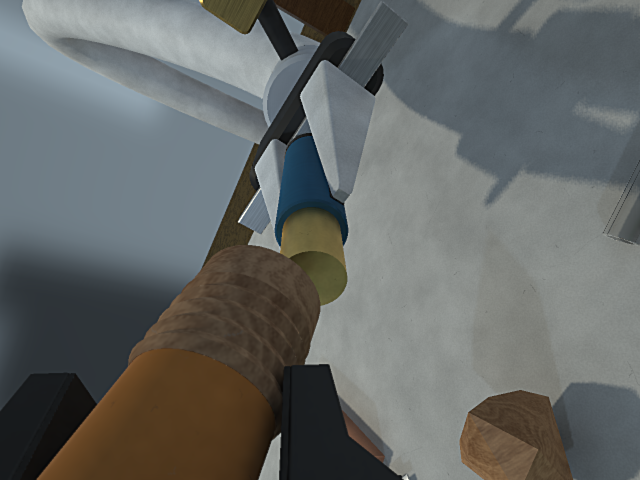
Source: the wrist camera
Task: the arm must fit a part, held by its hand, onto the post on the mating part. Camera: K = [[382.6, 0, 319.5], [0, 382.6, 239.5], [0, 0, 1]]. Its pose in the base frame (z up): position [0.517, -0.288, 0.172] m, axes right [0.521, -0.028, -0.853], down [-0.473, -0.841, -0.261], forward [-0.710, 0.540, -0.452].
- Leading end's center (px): [260, 296]
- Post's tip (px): [312, 280]
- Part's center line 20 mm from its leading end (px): [220, 369]
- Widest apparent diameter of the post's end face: 70 px
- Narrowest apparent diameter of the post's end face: 55 px
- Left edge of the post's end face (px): [277, 278]
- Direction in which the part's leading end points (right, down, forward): [0.22, -0.51, 0.83]
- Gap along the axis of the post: 11 mm
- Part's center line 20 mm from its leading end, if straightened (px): [248, 372]
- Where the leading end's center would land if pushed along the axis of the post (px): [265, 267]
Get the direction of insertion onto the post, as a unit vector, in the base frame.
[-0.37, 0.90, -0.22]
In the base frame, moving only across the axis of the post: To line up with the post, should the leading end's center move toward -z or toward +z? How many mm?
12 mm -z
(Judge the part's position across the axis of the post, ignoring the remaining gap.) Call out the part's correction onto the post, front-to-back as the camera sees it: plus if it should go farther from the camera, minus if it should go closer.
+3 mm
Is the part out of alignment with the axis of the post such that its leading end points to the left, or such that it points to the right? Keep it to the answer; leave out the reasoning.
Right
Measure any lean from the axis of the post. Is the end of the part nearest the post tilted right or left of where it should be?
right
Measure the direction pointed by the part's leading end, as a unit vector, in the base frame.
[-0.23, 0.87, -0.43]
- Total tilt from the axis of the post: 15°
